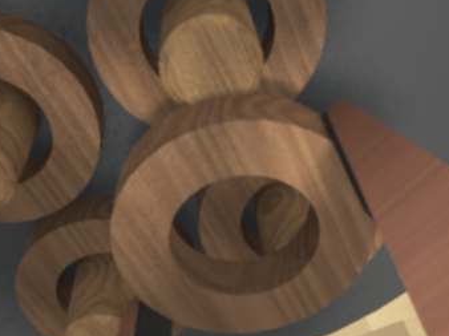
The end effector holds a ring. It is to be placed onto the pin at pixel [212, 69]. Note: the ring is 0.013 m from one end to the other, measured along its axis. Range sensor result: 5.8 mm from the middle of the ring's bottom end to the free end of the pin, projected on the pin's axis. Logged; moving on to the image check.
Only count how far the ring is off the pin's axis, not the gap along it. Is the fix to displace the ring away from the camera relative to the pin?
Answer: No
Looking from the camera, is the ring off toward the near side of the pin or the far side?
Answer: Far side
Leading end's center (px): (239, 206)
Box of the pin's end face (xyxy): [167, 26, 256, 109]
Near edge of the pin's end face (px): (205, 26)
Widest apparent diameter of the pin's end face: 88 px
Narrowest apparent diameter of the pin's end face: 83 px
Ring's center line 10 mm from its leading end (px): (243, 230)
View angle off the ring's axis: 35 degrees
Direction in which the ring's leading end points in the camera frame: [-0.05, -0.56, 0.83]
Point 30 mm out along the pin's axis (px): (219, 132)
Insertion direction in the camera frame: [-0.05, -0.56, 0.83]
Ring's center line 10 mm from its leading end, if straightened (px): (243, 230)
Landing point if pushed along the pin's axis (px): (237, 193)
